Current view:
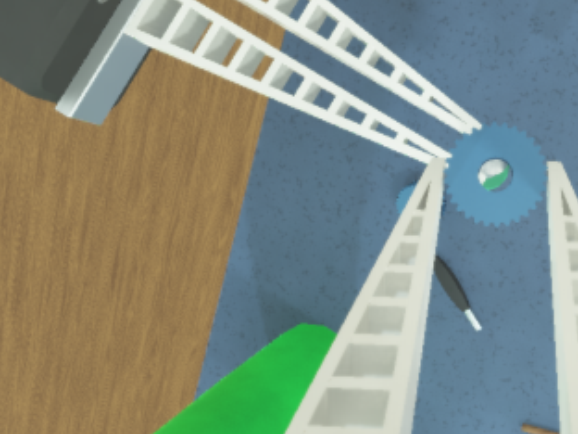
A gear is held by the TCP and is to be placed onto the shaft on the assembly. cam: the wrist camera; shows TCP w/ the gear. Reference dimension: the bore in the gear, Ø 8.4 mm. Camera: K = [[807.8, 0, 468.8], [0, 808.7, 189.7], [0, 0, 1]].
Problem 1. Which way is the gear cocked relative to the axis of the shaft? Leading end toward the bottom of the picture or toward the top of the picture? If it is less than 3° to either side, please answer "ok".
ok
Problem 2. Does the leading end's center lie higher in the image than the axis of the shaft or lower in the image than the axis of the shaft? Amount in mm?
lower, 5 mm
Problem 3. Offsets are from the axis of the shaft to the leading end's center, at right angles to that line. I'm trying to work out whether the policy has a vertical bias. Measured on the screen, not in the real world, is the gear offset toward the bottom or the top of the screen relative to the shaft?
Bottom
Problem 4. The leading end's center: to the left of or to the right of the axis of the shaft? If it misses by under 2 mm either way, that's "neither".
neither
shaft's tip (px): [493, 159]
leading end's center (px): [495, 175]
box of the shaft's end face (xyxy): [478, 144, 508, 174]
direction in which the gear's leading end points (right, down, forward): [0.03, 0.01, 1.00]
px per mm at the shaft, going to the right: 3.7
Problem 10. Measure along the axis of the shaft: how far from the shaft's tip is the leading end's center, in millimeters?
Hard to tell from nearly end-on: roughly 0 to 15 mm. A look from the side would settle it.
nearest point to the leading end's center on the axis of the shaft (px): [495, 157]
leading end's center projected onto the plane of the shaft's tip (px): [493, 176]
